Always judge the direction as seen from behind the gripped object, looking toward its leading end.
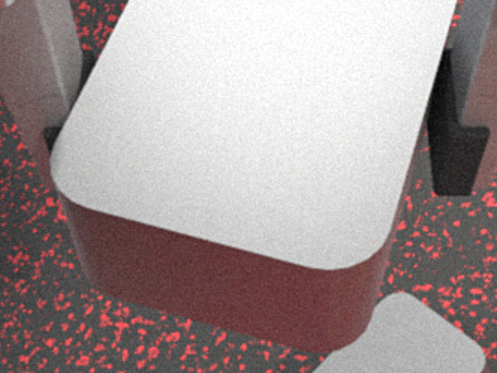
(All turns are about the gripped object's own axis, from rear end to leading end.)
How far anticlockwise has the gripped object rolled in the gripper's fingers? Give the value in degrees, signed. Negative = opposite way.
-17
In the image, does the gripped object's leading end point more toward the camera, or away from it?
away
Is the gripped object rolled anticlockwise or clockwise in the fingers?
clockwise
